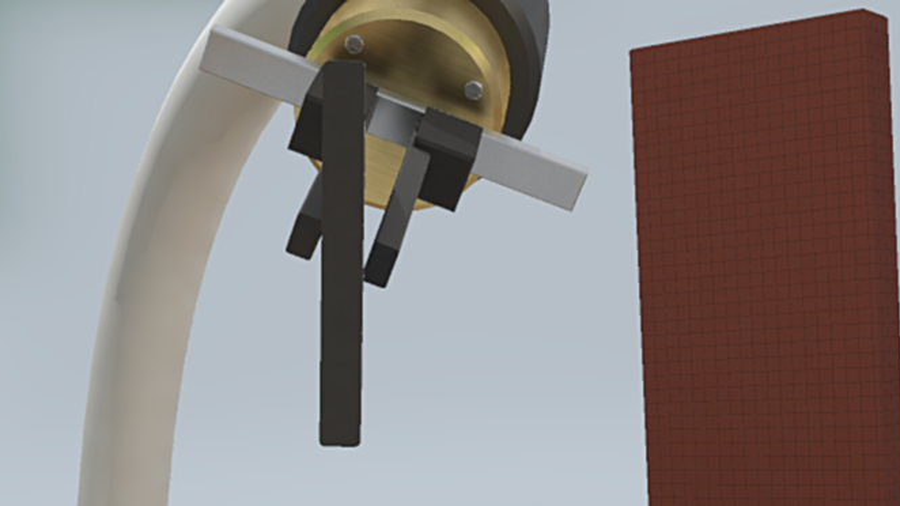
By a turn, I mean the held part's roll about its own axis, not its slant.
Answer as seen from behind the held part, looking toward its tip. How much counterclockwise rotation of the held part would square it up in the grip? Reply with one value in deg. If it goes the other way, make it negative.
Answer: 20
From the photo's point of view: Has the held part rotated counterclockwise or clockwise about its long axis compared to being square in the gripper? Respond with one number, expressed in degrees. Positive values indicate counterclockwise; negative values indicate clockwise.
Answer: 20
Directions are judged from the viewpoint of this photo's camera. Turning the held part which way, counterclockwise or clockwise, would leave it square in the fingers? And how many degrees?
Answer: clockwise, 20 deg
